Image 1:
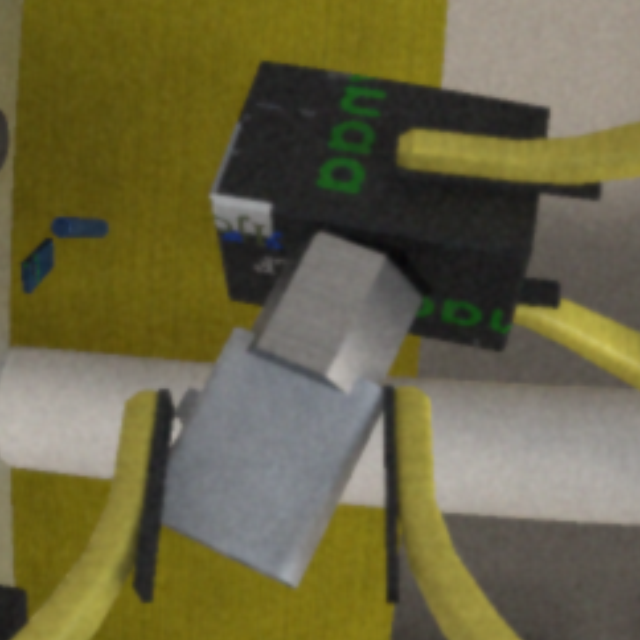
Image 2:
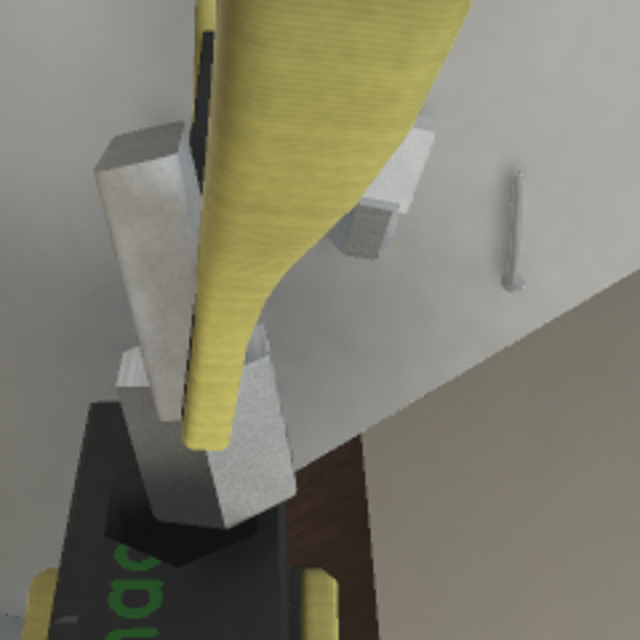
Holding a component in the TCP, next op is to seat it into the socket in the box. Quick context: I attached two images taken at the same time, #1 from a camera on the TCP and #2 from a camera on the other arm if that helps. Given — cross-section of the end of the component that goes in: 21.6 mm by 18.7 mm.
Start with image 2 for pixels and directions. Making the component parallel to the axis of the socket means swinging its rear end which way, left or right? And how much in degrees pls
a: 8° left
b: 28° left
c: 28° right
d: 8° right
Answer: d
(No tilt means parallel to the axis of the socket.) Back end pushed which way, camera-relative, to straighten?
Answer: Toward the camera.
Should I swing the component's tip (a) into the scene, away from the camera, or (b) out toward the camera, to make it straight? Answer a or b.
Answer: a
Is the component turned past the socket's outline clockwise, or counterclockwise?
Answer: counterclockwise
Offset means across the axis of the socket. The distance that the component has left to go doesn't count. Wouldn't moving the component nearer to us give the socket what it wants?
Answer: No
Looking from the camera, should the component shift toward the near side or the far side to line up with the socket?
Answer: Far side
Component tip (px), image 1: (358, 270)
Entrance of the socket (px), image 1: (361, 277)
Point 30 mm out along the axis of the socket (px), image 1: (317, 448)
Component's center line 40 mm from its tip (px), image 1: (237, 508)
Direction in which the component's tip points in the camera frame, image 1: [0.43, -0.85, 0.30]
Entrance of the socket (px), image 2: (182, 503)
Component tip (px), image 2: (225, 488)
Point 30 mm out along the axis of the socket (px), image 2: (163, 317)
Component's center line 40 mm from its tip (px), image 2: (155, 197)
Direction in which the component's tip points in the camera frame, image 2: [0.19, 0.84, 0.51]
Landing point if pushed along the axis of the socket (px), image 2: (226, 503)
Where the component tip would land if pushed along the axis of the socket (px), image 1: (362, 256)
